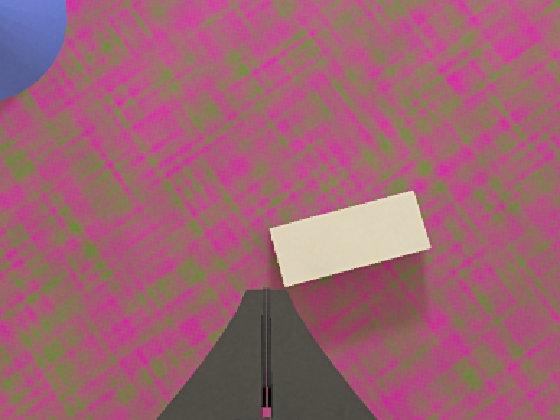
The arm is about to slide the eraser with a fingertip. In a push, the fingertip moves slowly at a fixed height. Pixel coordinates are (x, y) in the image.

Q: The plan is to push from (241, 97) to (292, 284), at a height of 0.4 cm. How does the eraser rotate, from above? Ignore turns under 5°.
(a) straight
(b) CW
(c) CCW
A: c
